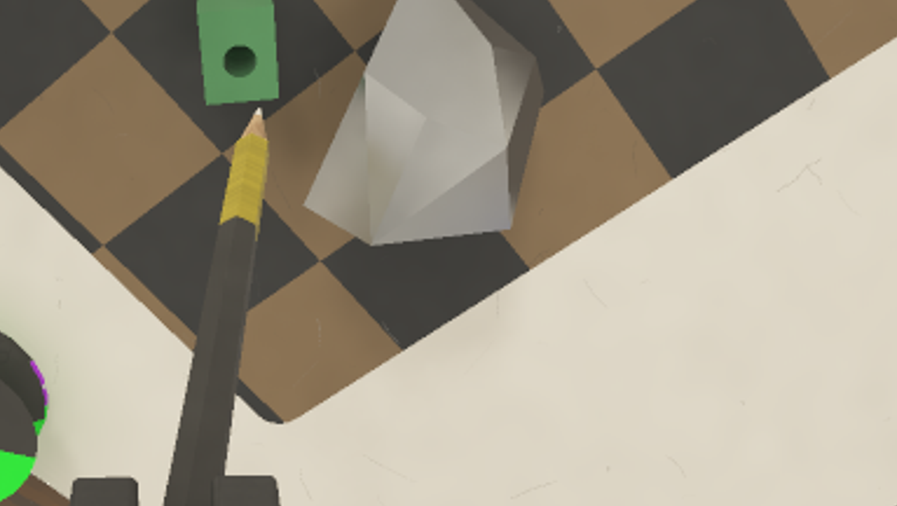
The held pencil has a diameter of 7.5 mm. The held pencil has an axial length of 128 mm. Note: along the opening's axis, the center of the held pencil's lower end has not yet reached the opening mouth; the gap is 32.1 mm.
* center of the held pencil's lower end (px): [259, 109]
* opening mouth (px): [239, 61]
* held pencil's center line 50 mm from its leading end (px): [236, 241]
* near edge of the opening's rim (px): [237, 45]
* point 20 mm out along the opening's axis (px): [243, 88]
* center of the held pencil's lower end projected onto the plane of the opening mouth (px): [251, 64]
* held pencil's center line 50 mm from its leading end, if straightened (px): [276, 212]
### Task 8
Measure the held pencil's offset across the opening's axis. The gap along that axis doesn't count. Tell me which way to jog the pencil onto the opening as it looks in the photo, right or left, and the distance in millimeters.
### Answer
Left, 2.9 millimeters
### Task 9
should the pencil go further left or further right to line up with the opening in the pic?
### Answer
further left
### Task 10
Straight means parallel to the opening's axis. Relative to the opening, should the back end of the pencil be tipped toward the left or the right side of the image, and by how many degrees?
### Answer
Toward the right side, 9 degrees
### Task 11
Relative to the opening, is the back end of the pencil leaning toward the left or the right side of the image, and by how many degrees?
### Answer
Toward the left side, 9 degrees
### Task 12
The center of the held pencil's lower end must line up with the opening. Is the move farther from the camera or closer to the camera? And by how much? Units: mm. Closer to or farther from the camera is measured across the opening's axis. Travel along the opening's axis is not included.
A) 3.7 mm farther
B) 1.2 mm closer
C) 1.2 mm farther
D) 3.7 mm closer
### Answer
B
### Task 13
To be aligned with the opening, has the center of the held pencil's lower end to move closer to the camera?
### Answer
yes
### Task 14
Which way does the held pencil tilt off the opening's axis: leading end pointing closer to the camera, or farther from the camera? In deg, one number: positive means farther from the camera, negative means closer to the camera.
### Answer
-6
